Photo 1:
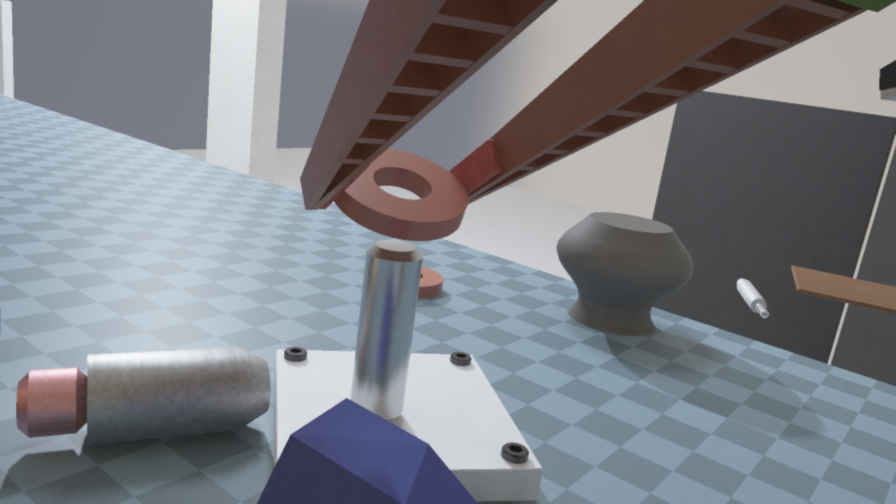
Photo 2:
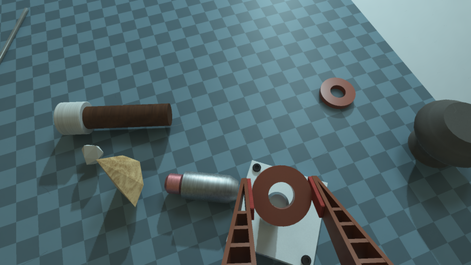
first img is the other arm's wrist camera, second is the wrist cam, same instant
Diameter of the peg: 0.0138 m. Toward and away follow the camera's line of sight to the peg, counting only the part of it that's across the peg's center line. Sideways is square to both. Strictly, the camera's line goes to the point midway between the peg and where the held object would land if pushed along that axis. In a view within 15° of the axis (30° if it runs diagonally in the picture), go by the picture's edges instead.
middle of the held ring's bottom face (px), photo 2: [280, 194]
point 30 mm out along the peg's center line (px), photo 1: [410, 120]
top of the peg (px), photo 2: [277, 202]
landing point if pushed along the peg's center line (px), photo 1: [392, 243]
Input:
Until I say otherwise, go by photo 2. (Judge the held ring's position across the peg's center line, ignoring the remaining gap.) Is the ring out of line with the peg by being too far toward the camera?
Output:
No
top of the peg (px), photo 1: [395, 245]
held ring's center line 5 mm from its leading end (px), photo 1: [402, 184]
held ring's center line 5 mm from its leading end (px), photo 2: [281, 195]
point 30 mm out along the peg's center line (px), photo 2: [286, 188]
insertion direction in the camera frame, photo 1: [-0.13, 0.96, 0.26]
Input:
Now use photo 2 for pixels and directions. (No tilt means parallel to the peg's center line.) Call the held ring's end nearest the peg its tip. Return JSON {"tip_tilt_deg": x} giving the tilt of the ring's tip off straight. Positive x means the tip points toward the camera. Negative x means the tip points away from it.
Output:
{"tip_tilt_deg": -18}
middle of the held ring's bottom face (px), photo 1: [397, 202]
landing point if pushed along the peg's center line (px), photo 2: [277, 198]
